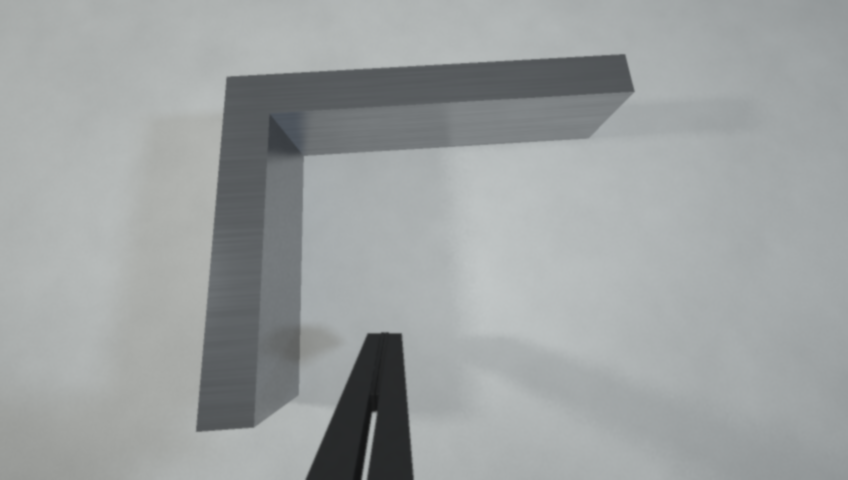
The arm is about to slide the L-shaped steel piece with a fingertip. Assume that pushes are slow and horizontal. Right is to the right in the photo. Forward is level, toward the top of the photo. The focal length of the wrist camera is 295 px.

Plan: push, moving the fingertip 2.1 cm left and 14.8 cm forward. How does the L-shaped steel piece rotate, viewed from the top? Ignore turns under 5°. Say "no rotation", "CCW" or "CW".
no rotation

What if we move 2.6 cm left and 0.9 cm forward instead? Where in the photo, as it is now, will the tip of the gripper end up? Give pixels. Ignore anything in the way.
[320, 315]
